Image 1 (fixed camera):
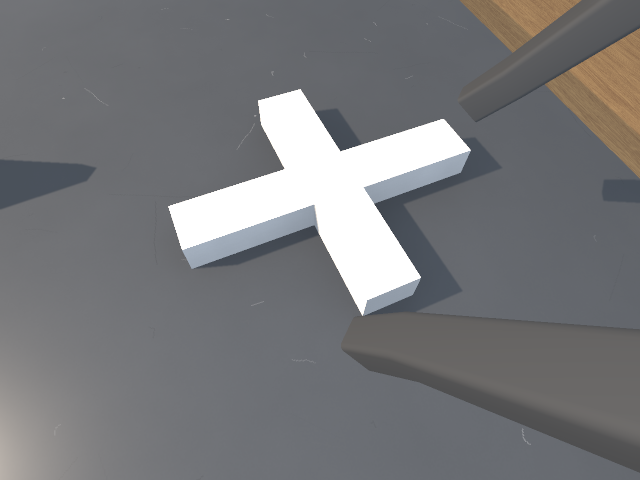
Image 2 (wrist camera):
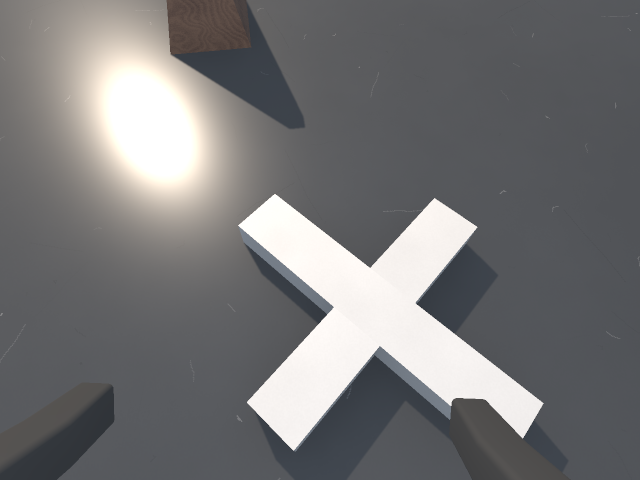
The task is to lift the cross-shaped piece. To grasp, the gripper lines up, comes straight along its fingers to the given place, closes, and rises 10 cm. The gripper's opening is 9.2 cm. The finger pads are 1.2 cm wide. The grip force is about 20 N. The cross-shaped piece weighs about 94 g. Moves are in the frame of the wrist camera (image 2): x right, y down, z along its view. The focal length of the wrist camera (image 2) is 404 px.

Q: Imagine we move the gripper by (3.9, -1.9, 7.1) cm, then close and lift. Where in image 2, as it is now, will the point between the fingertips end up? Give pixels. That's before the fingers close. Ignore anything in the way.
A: (384, 300)

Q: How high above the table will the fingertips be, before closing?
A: 1.1 cm

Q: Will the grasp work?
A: Yes.

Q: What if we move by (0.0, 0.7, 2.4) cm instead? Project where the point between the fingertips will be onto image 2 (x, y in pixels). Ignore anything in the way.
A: (288, 401)

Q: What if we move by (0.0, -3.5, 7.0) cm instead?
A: (296, 267)

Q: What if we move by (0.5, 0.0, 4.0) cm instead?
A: (305, 365)

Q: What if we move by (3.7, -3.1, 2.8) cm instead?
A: (398, 284)
